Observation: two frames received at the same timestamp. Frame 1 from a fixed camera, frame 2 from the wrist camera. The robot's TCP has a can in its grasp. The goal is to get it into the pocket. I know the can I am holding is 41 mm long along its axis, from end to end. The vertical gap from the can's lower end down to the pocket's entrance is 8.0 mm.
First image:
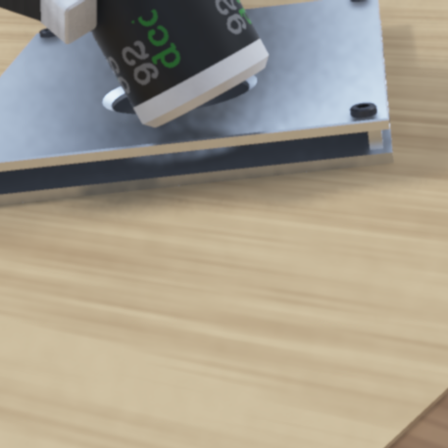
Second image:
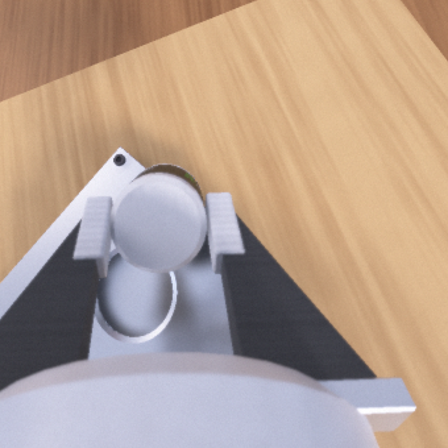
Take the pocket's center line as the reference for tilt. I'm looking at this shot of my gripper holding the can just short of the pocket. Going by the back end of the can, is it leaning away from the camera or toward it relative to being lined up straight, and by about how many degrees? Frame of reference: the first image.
Away from the camera, 13°
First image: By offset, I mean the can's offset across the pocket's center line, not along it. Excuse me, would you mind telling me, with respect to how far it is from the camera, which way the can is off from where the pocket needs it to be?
Too near the camera
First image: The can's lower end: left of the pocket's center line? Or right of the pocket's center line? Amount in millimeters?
Right, 6.8 mm
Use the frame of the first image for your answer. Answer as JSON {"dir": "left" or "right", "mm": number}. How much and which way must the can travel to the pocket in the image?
{"dir": "left", "mm": 6.8}
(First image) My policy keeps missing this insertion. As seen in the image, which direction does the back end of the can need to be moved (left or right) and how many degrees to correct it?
Right, 20 degrees
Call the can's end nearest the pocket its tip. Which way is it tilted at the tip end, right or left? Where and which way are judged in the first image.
right
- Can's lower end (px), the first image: [209, 97]
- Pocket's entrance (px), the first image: [179, 90]
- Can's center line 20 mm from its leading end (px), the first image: [166, 17]
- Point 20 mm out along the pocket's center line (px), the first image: [167, 12]
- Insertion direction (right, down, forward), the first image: [0.12, 0.93, 0.36]
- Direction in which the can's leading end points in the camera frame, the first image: [0.47, 0.87, 0.15]
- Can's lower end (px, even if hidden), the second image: [165, 199]
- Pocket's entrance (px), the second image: [132, 290]
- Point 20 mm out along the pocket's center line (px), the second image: [115, 294]
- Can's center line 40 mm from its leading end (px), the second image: [157, 224]
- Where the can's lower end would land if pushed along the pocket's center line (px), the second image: [170, 202]
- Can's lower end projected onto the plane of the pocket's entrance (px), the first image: [214, 131]
